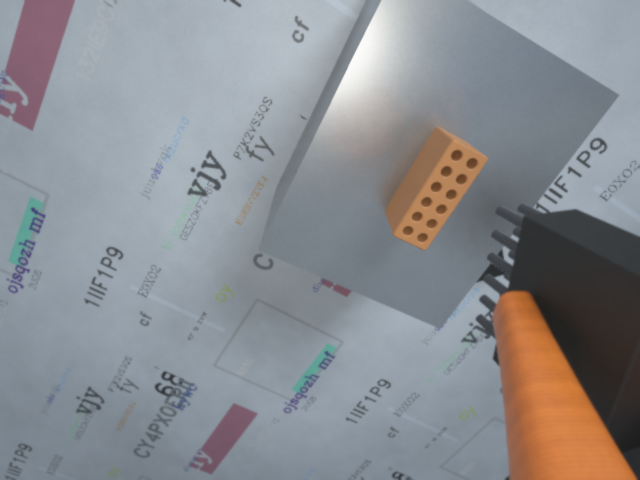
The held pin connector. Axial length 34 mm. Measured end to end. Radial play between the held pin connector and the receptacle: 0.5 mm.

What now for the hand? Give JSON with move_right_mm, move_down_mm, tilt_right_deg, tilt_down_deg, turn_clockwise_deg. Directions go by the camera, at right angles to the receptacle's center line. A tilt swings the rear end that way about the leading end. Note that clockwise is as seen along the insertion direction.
{"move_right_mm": -3.6, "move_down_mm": -1.3, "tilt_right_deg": -16, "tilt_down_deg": 0, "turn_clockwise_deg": 27}
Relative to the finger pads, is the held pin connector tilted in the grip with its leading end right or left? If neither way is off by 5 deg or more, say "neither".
Left
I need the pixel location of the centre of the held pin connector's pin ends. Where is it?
(499, 265)
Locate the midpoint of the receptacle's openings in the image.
(438, 198)
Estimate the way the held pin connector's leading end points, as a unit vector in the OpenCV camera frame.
[-0.28, -0.41, 0.87]
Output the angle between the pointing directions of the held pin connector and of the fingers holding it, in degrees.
22 deg
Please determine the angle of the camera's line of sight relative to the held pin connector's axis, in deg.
48 deg
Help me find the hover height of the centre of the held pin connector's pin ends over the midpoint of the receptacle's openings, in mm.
37 mm
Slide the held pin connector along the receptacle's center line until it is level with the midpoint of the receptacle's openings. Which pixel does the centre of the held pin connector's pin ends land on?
(450, 203)
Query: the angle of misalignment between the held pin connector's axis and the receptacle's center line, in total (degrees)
16 deg
